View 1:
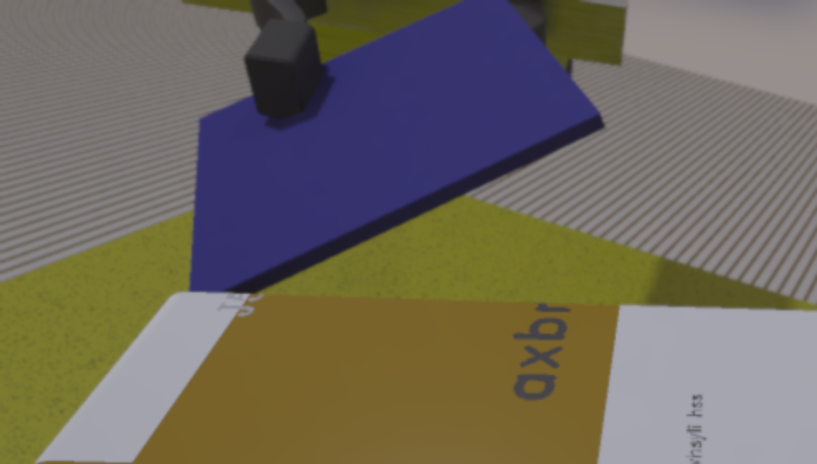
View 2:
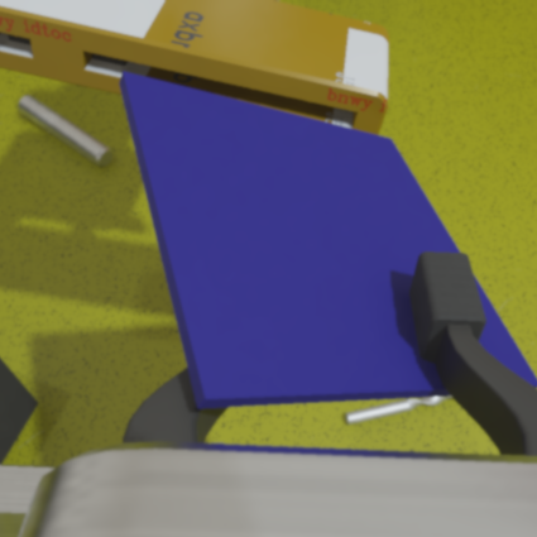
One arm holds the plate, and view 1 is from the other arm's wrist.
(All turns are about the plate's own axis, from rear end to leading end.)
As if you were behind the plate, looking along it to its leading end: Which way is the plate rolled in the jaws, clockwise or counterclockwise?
clockwise
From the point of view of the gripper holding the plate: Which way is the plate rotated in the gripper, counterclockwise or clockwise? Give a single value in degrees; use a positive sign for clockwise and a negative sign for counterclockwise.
26
